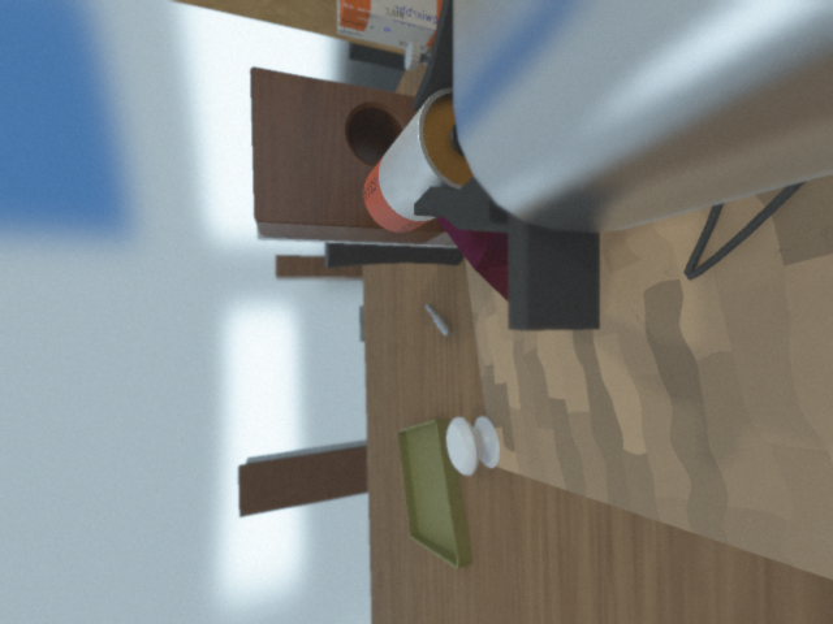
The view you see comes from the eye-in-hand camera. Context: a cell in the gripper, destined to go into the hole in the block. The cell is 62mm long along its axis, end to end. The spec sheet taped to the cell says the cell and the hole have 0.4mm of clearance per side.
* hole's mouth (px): (377, 135)
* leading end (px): (397, 198)
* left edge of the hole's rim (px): (348, 130)
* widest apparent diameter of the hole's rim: 63 px
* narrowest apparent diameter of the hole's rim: 53 px
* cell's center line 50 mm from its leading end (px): (448, 154)
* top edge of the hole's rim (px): (377, 105)
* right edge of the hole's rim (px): (405, 139)
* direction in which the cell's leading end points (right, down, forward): [-0.40, 0.01, 0.91]
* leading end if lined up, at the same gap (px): (396, 97)
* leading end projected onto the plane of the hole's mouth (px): (378, 217)
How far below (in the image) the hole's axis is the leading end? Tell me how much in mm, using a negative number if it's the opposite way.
47.6
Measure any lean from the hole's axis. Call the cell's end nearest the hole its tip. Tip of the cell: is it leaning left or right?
Left.
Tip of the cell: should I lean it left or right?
Right.
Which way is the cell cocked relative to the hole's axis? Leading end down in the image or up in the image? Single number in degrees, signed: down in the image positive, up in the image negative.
1
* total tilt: 4 degrees
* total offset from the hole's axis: 47.6 mm
